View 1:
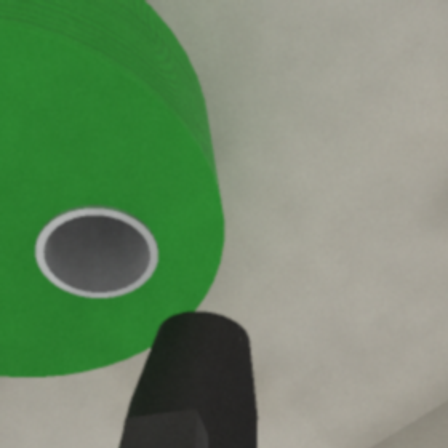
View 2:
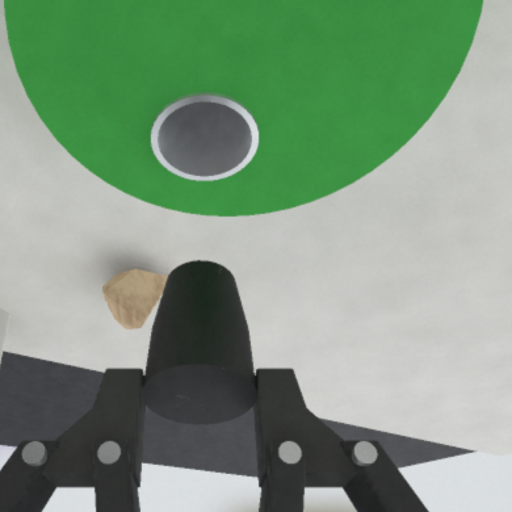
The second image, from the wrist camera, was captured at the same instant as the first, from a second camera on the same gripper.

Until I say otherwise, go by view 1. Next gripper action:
Tilt the held bung's back end 11° right and 4° to the near side, pivoting on its leading end. Shift the held bung 22 mm left and 5 mm to the far side. Then slide it straight in.
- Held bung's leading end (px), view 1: (203, 340)
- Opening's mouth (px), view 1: (97, 256)
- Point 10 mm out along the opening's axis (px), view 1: (97, 287)
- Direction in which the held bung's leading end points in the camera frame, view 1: [0.12, -0.85, 0.52]
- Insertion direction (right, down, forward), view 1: [-0.08, -0.82, 0.57]
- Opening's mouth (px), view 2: (204, 142)
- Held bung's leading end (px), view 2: (201, 285)
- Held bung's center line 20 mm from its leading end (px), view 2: (200, 343)
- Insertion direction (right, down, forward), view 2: [0.00, -0.87, 0.49]
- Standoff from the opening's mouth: 31 mm
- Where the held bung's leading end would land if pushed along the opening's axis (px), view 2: (200, 200)
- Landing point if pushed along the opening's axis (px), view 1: (191, 237)

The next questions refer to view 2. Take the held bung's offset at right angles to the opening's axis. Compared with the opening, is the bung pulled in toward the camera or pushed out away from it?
Pushed out

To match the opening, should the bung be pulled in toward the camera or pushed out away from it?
Pulled in
